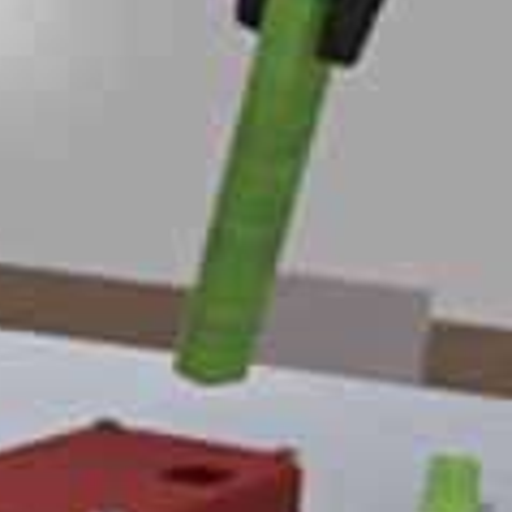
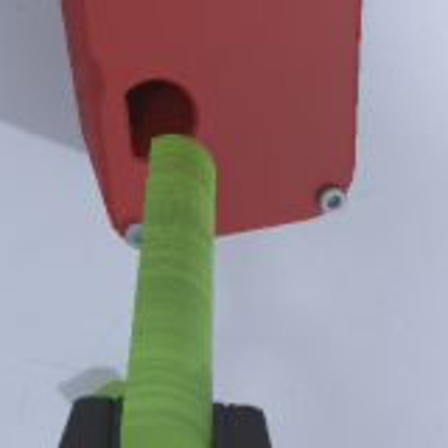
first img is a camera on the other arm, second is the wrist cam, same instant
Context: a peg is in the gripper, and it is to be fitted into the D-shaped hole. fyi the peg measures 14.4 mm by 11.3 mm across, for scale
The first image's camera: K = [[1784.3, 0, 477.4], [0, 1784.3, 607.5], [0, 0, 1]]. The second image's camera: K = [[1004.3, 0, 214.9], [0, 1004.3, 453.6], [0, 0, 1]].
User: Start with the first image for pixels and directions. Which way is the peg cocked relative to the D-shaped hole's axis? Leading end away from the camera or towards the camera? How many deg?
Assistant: 7° away

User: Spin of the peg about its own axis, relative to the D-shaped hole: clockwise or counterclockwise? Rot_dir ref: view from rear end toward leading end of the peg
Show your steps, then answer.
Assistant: Across its leading end, its midline runs from (186, 364) to (233, 388)
Matched to the D-shaped hole, that would run from (184, 364) to (235, 387)
So it's rolled about 8° clockwise
Final answer: clockwise

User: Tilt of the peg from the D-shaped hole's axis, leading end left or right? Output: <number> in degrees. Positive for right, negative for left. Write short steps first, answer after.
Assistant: Leading end at (210, 376)
50 mm back along its center line: (281, 113)
If it were straight, that would be at (221, 98)
The difference has a component of 59.6 px right
At about 5.71 px/mm, that's 59.6 / 5.71 = 10.4 mm
Its rear end leans asin(10.4 / 50) = 12° that way, so its leading end points left
Final answer: -12
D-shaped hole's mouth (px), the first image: (203, 474)
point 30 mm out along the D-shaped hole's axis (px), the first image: (209, 316)
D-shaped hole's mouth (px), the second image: (155, 122)
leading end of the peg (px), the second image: (174, 172)
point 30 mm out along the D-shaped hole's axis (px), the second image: (189, 202)
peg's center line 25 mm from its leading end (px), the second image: (168, 252)
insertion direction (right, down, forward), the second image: [-0.24, -0.67, 0.70]
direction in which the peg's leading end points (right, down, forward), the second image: [0.01, -0.70, 0.71]
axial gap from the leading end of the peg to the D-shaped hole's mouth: 18.8 mm
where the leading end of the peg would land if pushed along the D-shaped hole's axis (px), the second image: (153, 125)
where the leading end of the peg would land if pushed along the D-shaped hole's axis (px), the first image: (205, 474)

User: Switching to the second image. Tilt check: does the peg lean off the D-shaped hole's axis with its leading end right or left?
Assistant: right
